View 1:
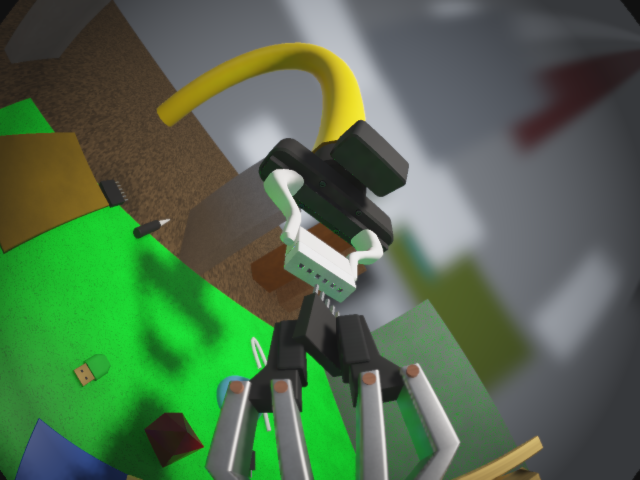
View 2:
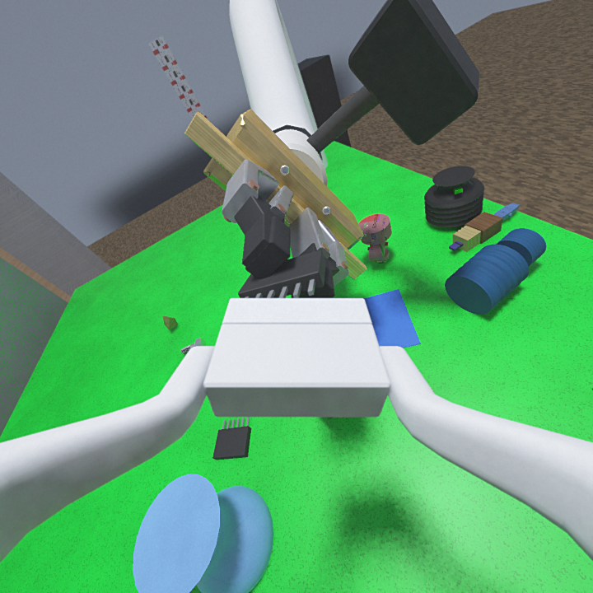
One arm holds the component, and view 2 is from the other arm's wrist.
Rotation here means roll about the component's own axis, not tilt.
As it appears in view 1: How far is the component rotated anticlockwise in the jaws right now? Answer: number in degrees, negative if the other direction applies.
+28
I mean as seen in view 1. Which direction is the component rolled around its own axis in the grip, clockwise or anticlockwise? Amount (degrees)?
28° anticlockwise
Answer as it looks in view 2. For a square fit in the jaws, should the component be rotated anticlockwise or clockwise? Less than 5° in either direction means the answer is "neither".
anticlockwise
